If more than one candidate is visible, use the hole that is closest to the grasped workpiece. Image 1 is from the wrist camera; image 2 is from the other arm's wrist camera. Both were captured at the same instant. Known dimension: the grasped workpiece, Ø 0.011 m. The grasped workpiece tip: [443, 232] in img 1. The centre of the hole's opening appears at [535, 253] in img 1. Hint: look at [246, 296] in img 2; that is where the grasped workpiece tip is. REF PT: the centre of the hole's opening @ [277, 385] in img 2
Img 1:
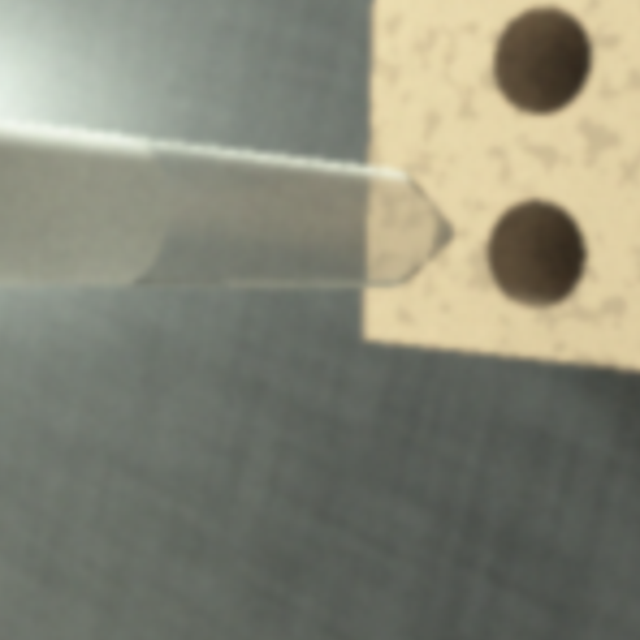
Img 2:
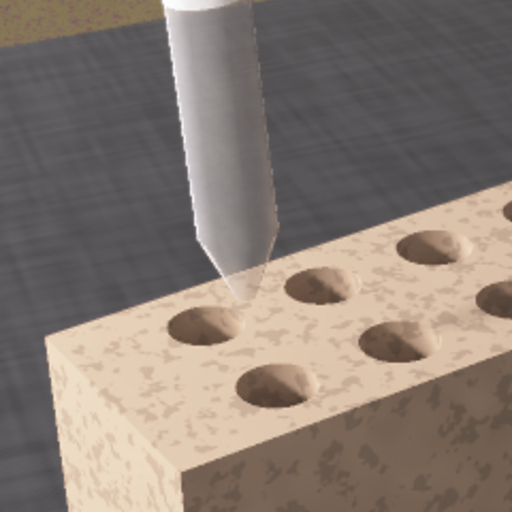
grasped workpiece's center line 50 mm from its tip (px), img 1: [51, 206]
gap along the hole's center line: 14 mm
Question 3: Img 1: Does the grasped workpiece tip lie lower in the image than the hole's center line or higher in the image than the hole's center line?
higher
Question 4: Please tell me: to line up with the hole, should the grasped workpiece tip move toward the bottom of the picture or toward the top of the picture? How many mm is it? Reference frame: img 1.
down, 2 mm
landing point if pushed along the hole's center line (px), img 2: [252, 384]
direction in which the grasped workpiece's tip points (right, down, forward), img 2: [0.16, 0.89, 0.43]
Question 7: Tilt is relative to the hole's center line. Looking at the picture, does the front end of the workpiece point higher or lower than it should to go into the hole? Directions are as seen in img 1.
lower
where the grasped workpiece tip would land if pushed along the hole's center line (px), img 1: [513, 232]
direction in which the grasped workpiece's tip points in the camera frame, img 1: [0.63, 0.07, 0.77]
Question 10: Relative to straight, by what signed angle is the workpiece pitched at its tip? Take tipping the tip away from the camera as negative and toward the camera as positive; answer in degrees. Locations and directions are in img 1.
+2°
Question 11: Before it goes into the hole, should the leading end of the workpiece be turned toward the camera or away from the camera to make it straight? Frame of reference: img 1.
away
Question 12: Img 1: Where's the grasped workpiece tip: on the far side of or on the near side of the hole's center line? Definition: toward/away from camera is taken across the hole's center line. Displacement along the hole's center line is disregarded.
far side
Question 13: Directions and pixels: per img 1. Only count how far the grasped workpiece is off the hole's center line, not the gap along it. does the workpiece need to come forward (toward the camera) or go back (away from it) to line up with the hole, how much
forward, 3 mm
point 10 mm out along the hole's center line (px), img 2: [273, 324]
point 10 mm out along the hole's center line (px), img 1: [489, 255]
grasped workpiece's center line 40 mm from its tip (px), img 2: [210, 23]
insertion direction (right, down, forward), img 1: [0.60, 0.03, 0.80]
